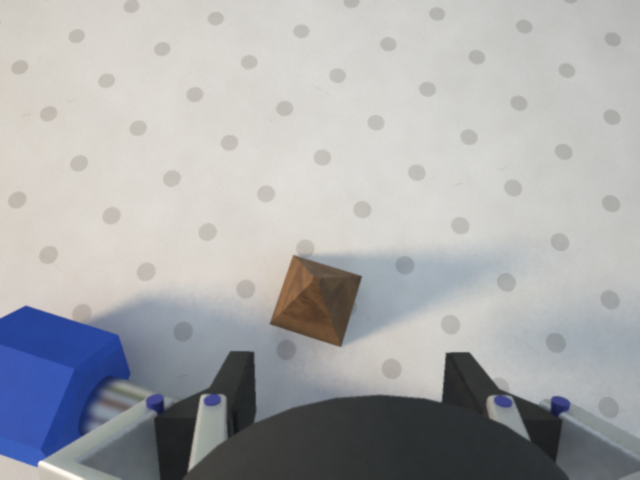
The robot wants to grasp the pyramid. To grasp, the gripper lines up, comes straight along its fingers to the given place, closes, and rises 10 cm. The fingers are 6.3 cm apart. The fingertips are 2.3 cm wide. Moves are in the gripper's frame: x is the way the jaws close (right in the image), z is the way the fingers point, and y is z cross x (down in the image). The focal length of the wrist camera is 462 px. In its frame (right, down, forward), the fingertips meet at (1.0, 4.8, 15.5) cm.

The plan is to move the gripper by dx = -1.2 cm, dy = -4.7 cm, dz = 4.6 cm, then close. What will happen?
The fingers miss it, and close on air.
